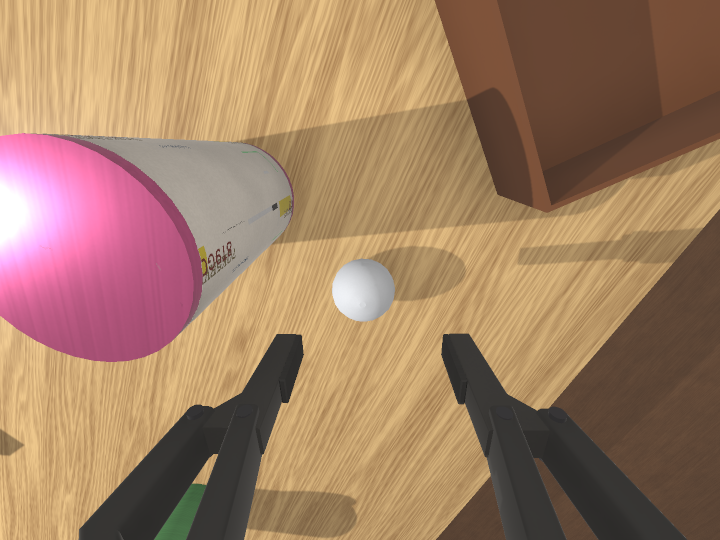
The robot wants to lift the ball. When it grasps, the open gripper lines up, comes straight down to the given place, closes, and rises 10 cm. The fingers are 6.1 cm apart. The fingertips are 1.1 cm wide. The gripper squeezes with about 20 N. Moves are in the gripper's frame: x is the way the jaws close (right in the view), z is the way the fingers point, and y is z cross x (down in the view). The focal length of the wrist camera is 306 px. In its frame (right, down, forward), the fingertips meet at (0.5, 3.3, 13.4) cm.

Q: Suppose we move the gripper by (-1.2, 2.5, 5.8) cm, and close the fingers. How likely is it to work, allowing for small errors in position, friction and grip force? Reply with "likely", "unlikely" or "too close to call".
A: unlikely

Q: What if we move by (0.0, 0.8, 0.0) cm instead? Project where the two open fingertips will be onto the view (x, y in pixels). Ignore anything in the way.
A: (304, 359) and (440, 359)

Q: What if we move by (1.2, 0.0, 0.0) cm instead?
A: (330, 344) and (470, 344)
